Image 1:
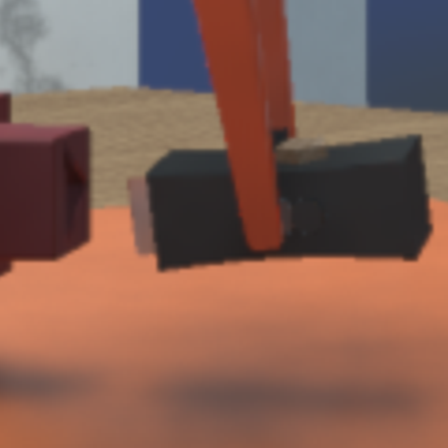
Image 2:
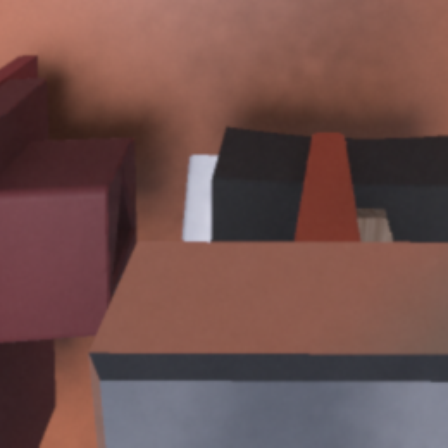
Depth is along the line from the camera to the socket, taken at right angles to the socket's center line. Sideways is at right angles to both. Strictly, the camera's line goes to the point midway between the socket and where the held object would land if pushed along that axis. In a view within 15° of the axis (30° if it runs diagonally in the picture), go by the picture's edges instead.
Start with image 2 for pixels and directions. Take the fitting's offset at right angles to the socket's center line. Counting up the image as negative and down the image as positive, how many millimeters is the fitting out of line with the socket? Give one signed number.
-5.1 mm
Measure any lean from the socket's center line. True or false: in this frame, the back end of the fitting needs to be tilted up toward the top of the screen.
True
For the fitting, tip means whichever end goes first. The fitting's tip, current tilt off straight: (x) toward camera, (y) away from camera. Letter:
y
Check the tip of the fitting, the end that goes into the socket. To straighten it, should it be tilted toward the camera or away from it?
Toward the camera
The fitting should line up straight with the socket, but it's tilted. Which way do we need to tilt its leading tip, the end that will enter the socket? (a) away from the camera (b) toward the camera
b
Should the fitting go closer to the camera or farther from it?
Closer
